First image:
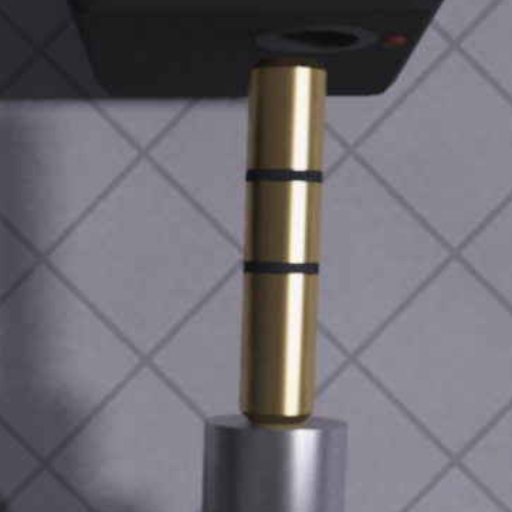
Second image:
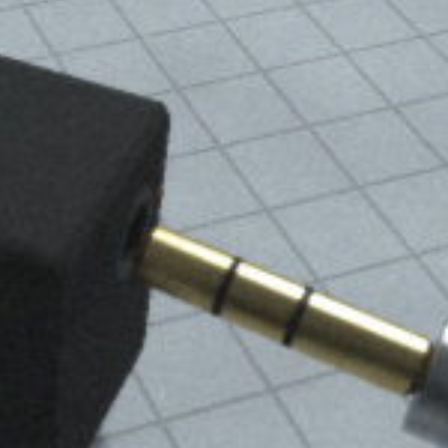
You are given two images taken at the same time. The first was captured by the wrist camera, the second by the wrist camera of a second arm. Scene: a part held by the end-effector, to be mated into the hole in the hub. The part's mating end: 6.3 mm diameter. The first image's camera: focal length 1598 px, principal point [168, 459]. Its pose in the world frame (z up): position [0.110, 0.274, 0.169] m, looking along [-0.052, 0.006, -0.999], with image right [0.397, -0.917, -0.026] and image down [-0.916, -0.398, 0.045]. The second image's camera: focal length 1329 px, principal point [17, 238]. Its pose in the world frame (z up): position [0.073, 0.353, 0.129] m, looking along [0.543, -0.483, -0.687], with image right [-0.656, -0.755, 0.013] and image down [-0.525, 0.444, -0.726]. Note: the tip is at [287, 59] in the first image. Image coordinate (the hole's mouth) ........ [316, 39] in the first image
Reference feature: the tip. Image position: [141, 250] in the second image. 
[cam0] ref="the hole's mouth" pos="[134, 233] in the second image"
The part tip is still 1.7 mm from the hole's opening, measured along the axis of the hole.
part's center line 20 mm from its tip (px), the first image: [279, 303]
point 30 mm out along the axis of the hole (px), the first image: [315, 403]
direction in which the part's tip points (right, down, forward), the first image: [0.02, -0.99, -0.14]
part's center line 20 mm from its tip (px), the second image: [327, 329]
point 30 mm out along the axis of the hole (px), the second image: [423, 328]
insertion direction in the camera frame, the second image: [-0.90, -0.31, 0.31]
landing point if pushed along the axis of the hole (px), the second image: [126, 245]
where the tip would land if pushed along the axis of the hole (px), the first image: [288, 38]
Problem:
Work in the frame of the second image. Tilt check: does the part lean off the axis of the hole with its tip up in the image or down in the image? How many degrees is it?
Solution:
5° up
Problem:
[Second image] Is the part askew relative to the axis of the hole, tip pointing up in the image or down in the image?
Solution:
up
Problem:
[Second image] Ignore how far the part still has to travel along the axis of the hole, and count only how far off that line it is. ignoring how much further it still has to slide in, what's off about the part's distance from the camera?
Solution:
it's too close
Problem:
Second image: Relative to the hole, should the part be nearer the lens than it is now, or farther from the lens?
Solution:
Farther
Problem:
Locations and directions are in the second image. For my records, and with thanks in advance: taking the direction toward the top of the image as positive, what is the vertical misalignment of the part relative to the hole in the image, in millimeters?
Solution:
-1.4 mm
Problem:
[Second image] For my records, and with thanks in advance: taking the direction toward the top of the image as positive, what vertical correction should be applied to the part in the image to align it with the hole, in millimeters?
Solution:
+1.4 mm
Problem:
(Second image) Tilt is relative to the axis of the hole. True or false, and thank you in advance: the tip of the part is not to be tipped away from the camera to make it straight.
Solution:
False
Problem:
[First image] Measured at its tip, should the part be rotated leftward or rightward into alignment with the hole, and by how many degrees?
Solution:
Leftward, 2°
